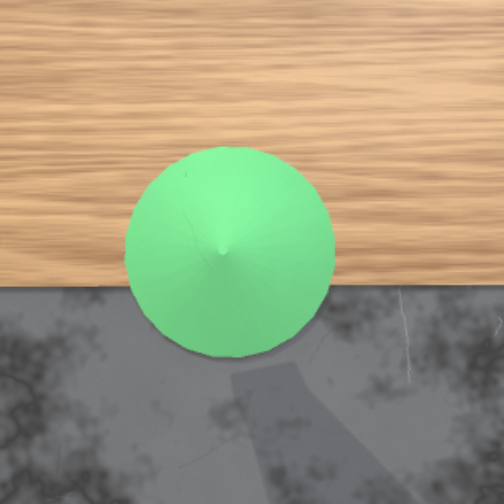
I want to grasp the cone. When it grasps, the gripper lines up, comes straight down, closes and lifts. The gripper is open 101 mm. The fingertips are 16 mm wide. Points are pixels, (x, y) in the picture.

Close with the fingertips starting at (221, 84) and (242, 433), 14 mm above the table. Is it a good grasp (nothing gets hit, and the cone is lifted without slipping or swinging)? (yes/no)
no
